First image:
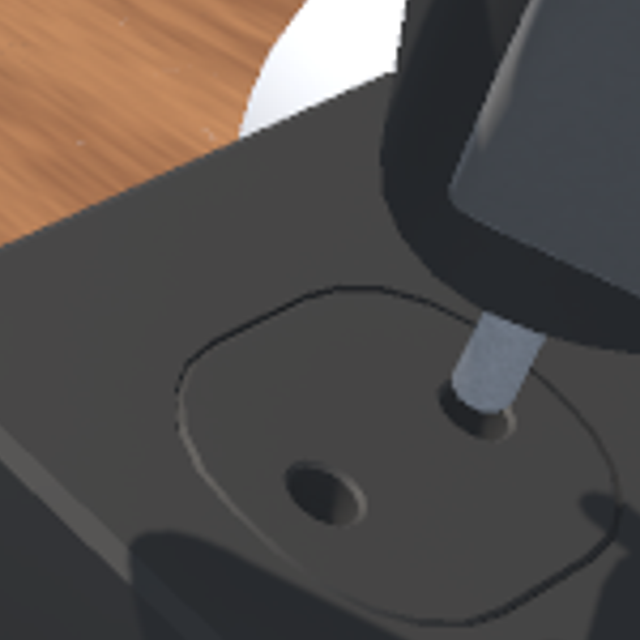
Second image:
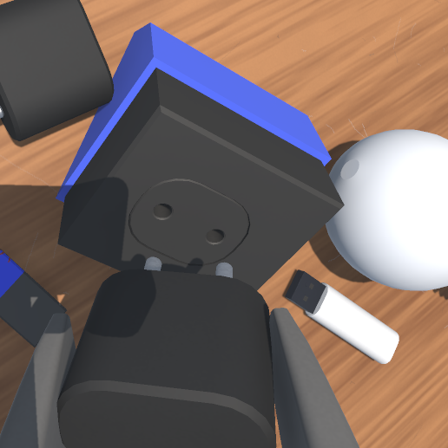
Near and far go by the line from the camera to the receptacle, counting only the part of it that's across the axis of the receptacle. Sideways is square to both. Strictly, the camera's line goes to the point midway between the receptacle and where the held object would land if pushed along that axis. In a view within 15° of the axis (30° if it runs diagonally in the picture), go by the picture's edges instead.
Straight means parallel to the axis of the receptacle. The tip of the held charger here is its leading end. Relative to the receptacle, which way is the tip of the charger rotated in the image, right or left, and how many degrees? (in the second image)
Right, 10.2 degrees
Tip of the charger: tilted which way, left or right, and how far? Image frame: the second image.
10.2° to the right
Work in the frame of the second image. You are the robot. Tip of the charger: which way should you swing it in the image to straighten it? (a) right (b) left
b
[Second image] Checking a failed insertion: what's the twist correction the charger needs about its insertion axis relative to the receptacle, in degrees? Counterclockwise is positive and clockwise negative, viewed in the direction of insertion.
-35.1°
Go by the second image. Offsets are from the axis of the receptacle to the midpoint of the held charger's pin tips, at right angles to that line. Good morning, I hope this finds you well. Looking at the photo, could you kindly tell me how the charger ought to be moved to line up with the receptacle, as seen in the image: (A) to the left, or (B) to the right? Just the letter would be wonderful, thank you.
B
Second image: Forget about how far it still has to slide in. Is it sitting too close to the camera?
Yes
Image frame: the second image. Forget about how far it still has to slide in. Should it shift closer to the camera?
No
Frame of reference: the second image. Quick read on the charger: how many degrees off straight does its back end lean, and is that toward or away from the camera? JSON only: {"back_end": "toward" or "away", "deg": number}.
{"back_end": "toward", "deg": 8.7}
